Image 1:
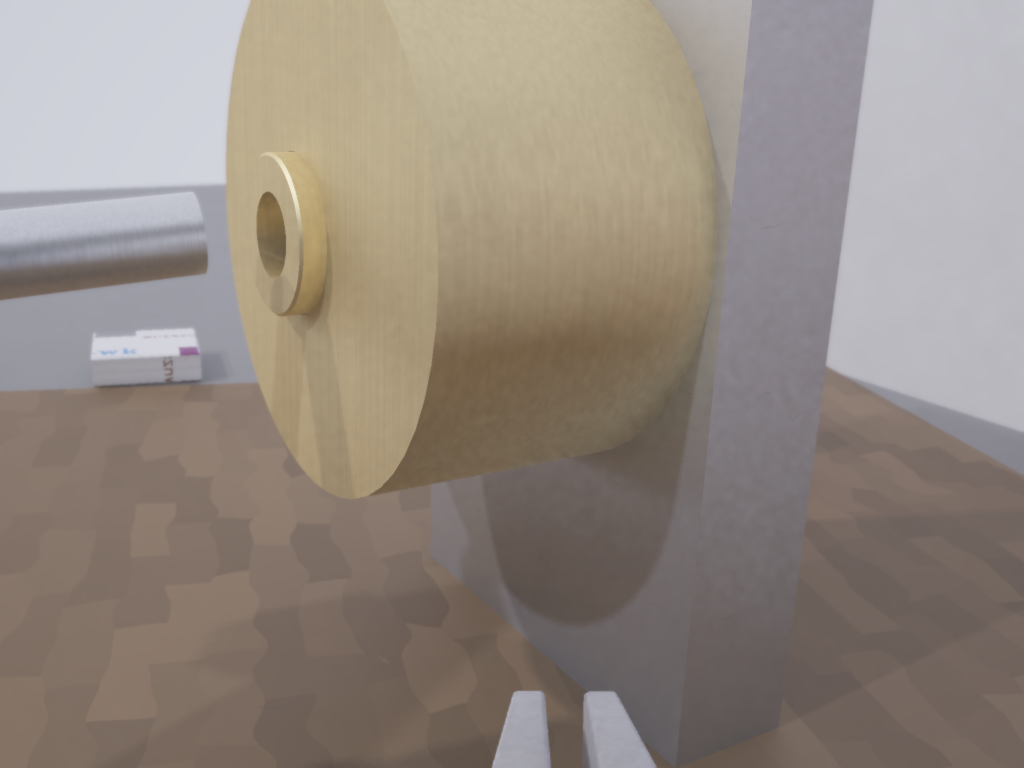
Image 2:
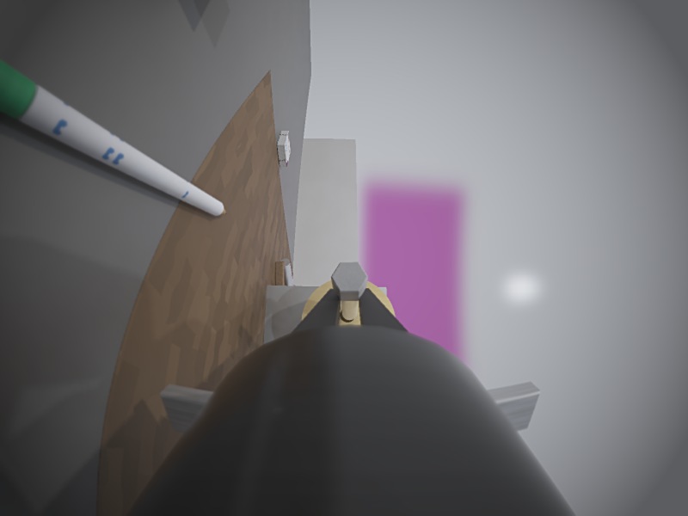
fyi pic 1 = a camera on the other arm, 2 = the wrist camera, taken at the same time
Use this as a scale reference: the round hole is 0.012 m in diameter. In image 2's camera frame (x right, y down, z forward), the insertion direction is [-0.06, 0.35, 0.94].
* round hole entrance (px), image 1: [270, 235]
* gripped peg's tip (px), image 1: [198, 233]
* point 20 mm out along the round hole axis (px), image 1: [121, 243]
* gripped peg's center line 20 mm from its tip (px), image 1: [37, 251]
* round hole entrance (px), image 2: [347, 314]
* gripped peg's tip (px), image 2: [349, 312]
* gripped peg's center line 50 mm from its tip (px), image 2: [349, 290]
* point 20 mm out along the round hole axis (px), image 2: [349, 310]
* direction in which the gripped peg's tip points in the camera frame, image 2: [0.02, 0.43, 0.90]
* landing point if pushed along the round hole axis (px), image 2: [348, 314]
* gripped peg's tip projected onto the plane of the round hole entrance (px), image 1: [270, 229]
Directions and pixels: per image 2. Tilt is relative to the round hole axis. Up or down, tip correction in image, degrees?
Up 5°
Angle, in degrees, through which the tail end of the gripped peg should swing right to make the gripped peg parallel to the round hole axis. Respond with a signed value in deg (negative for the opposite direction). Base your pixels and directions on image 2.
+4
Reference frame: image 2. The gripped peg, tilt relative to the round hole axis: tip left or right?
right
